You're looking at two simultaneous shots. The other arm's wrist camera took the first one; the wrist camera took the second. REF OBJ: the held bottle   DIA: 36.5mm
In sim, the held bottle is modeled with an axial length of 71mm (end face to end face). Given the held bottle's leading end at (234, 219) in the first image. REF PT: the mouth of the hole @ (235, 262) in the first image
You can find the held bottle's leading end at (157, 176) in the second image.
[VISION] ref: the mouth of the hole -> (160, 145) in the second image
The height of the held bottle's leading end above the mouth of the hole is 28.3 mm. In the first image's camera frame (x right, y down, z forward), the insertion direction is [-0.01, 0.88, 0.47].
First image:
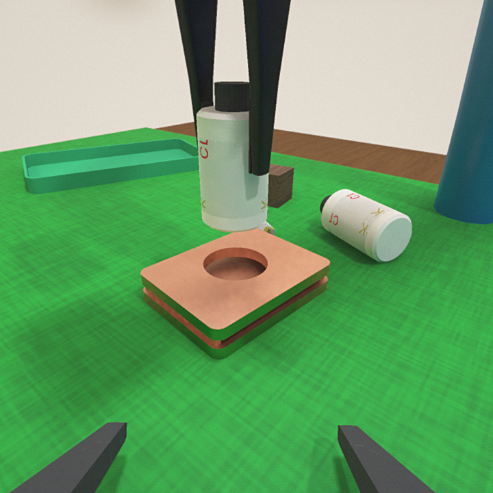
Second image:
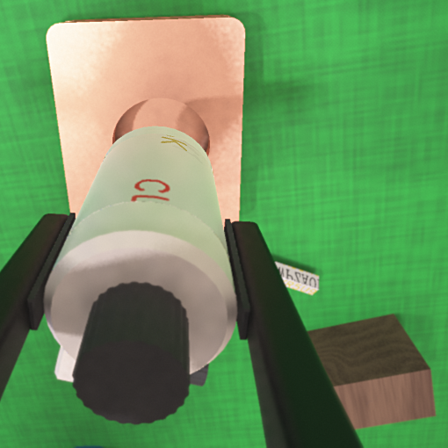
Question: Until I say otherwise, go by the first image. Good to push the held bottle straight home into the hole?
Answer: Yes. It's lined up and straight, so guide it straight in.
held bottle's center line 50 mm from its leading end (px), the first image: (233, 128)
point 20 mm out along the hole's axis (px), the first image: (235, 232)
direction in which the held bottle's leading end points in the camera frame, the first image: [-0.01, 0.88, 0.47]
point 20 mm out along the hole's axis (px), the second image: (158, 166)
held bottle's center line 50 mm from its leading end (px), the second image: (143, 286)
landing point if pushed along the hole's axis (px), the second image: (161, 144)
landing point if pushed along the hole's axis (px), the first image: (235, 262)
